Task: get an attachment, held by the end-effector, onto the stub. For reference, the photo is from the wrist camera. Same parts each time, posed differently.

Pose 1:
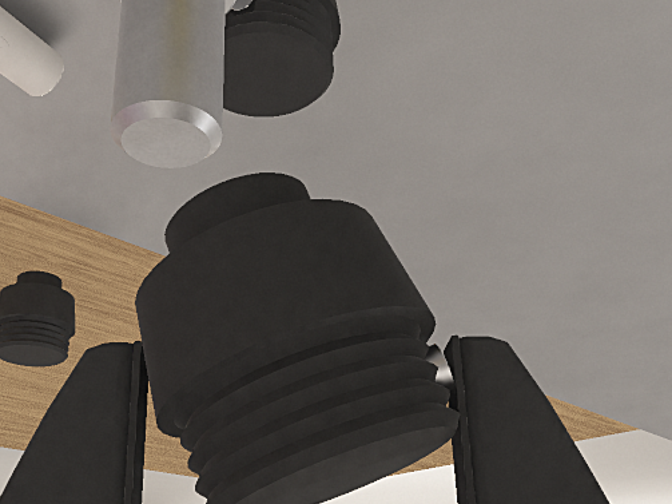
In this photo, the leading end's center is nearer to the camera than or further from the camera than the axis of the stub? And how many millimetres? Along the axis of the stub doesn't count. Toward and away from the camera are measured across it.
8.0 mm nearer
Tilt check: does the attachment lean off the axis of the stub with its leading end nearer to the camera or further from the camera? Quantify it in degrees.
2° further
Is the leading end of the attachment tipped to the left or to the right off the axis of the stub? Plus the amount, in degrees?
19° left
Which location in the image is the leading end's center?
[236, 217]
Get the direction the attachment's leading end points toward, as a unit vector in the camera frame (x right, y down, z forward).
[-0.34, -0.86, 0.38]

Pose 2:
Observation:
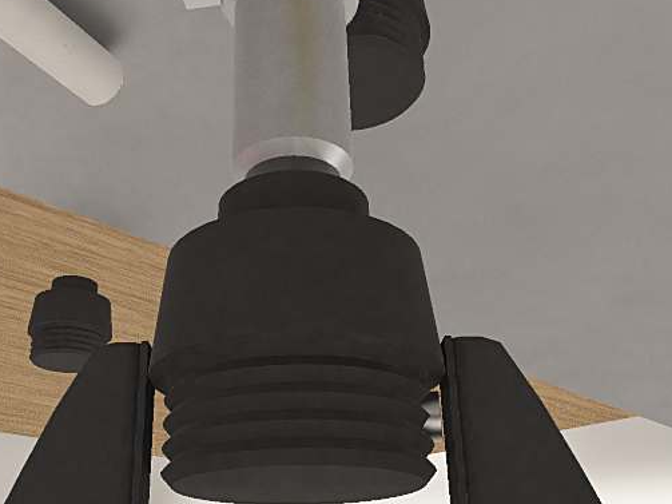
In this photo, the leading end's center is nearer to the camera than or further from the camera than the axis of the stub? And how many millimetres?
0.0 mm
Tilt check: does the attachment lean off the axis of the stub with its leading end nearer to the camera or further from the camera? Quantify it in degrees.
0°
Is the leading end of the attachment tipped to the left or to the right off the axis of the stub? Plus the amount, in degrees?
0°
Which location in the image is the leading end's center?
[293, 207]
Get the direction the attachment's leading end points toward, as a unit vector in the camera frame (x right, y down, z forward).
[-0.01, -0.92, 0.38]

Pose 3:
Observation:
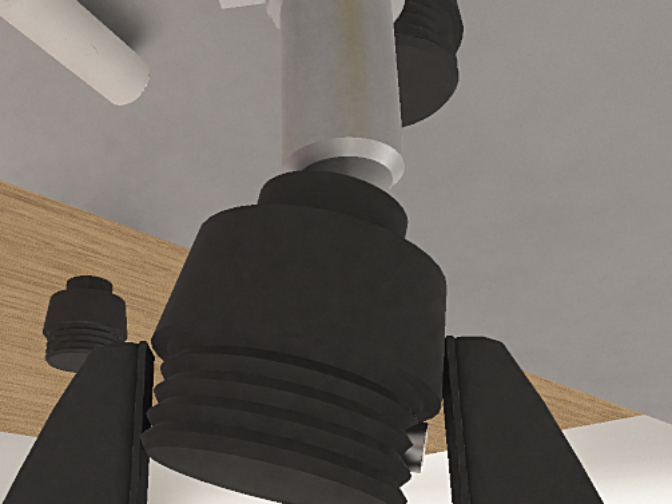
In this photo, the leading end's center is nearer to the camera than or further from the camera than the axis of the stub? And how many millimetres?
0.5 mm further
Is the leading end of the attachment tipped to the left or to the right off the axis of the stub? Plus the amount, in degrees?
14° right
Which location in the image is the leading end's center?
[333, 210]
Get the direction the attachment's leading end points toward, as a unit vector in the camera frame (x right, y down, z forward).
[0.23, -0.90, 0.36]

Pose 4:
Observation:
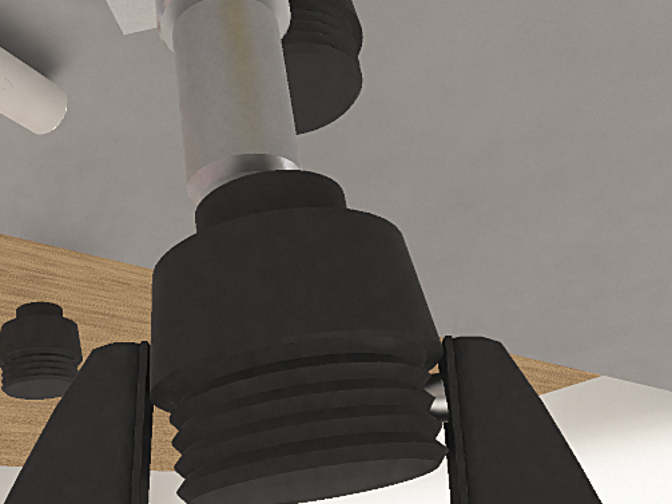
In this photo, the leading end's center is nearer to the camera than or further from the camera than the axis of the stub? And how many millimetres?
5.8 mm nearer
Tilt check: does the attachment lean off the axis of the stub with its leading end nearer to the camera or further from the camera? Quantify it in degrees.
1° nearer
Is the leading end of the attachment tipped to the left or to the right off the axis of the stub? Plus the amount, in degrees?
1° left
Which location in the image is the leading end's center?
[269, 207]
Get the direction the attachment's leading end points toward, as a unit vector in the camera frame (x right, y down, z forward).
[-0.15, -0.92, 0.36]

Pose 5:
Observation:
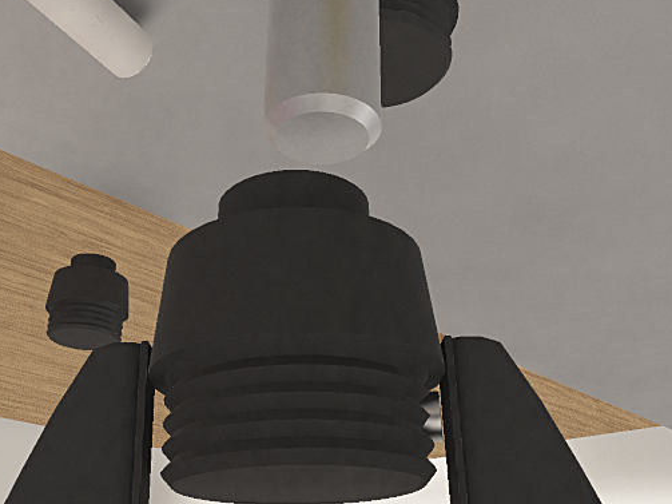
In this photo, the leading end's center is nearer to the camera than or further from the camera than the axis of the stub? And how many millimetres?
0.0 mm
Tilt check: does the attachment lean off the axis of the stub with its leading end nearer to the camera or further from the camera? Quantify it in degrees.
0°
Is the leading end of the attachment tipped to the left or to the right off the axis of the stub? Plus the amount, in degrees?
2° left
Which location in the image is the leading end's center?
[293, 207]
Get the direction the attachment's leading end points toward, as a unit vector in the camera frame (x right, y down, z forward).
[-0.01, -0.92, 0.38]

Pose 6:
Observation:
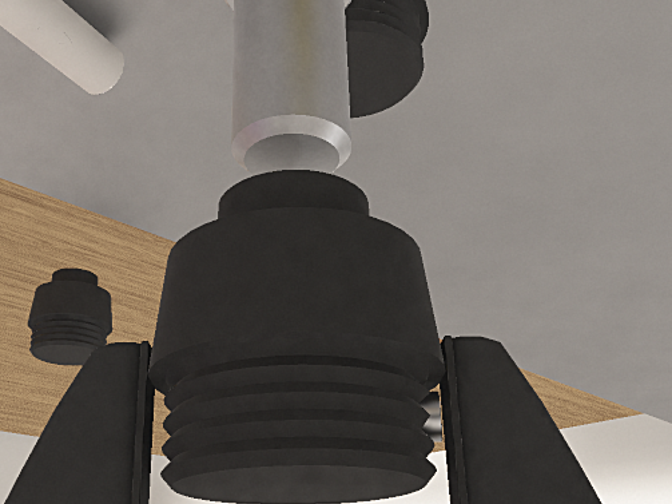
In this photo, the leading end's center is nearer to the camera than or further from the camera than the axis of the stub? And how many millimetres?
0.3 mm further
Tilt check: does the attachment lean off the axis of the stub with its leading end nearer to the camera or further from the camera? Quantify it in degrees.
0°
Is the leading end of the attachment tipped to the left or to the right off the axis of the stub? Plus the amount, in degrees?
0°
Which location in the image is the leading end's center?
[293, 207]
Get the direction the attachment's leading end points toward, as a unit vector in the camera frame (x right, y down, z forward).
[-0.01, -0.92, 0.38]

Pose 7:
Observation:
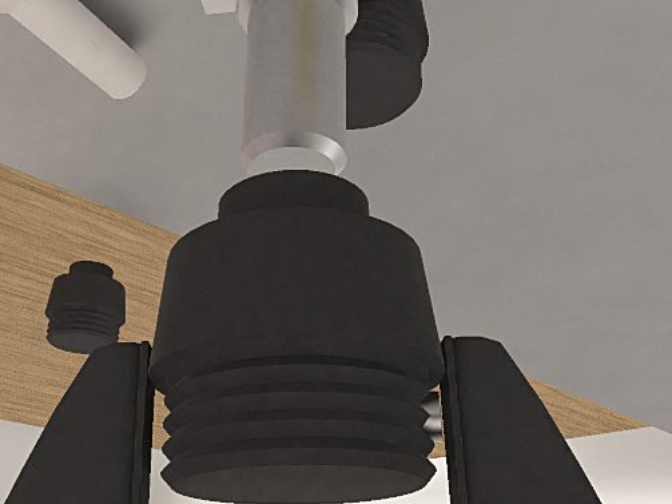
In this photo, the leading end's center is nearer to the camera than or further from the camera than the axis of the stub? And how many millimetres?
15.2 mm nearer
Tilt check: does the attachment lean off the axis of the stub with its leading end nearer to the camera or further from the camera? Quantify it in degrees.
0°
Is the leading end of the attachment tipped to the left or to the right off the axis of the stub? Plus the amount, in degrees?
2° left
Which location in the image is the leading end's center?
[293, 207]
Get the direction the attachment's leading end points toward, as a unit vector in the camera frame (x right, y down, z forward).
[-0.01, -0.92, 0.38]

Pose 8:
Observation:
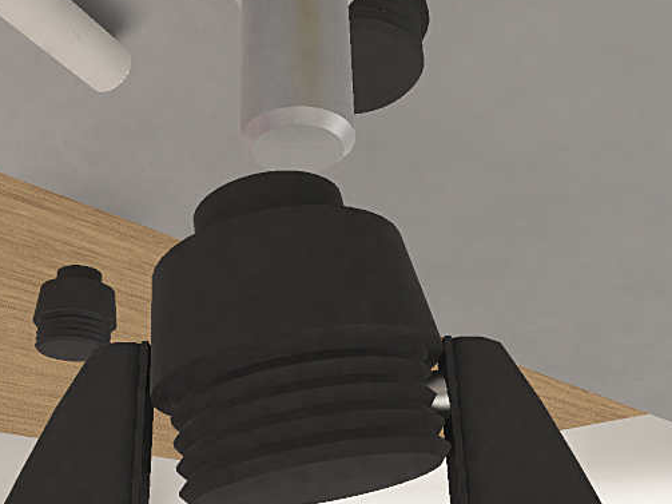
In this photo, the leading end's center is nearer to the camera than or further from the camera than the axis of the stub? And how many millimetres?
3.5 mm nearer
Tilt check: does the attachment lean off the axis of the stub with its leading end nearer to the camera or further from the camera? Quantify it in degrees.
0°
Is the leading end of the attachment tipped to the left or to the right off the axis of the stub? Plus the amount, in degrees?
9° left
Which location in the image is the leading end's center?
[267, 210]
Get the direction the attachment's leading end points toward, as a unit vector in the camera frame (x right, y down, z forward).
[-0.16, -0.91, 0.39]
